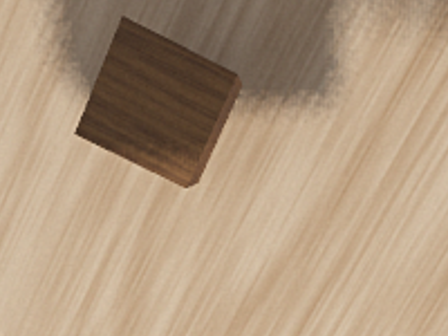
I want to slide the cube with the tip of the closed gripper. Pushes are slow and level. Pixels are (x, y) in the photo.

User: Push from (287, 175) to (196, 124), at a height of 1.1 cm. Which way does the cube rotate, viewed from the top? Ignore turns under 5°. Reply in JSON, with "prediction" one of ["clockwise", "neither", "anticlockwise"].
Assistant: {"prediction": "neither"}
